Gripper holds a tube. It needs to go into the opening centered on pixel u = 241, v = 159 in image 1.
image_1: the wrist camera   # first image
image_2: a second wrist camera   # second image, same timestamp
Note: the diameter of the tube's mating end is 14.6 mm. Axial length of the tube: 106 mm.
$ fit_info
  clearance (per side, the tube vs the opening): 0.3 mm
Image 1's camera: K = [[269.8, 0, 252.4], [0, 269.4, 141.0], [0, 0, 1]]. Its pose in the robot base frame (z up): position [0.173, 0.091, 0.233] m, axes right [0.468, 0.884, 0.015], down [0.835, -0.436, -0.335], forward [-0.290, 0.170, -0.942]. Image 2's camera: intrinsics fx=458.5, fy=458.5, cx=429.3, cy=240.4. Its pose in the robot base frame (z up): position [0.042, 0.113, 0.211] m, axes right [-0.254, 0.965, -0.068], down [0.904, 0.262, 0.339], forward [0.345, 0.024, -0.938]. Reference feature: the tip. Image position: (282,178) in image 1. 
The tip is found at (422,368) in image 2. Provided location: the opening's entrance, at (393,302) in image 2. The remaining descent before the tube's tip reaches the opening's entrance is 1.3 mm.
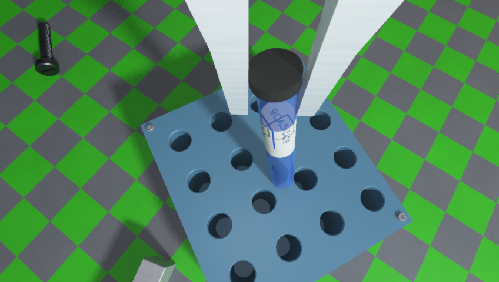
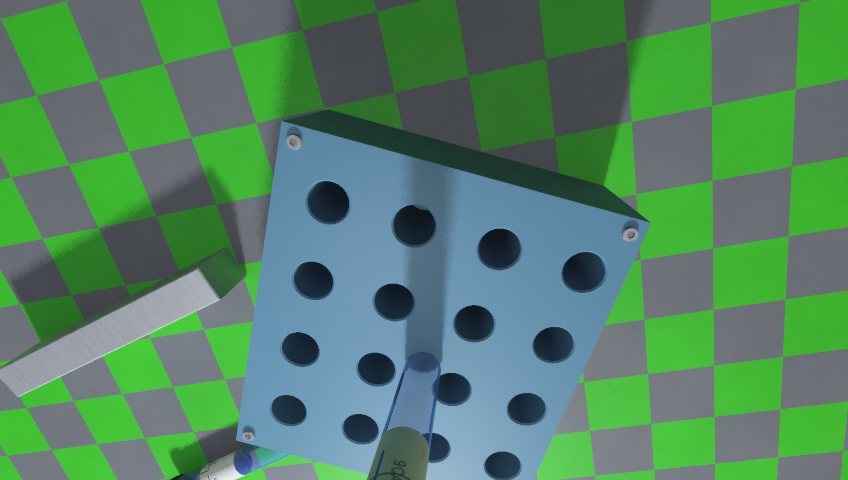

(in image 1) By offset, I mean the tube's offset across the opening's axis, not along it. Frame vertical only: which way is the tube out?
Toward the bottom
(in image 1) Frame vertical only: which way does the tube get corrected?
Toward the top
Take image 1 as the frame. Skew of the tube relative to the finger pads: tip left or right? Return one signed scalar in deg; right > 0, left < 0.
8
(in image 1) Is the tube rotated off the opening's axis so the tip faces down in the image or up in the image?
down
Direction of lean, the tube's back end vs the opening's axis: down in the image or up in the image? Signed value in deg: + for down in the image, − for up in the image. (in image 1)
-7
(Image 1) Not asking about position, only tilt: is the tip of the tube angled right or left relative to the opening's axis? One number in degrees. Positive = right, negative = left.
8
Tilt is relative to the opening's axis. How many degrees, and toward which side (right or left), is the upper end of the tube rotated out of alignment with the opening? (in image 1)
8° to the left
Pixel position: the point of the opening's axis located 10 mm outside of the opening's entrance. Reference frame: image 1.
(240,154)
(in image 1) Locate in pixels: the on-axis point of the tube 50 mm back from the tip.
(280,146)
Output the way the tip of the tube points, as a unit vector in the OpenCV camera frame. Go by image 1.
[0.12, 0.44, 0.89]
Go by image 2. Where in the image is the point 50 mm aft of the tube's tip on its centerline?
(404,444)
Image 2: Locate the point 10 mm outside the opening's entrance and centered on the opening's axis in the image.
(389,315)
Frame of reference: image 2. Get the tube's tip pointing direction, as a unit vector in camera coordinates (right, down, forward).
[0.09, -0.17, 0.98]
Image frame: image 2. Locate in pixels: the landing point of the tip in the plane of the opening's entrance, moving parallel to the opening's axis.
(423,366)
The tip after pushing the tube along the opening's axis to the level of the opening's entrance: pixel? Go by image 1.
(282,178)
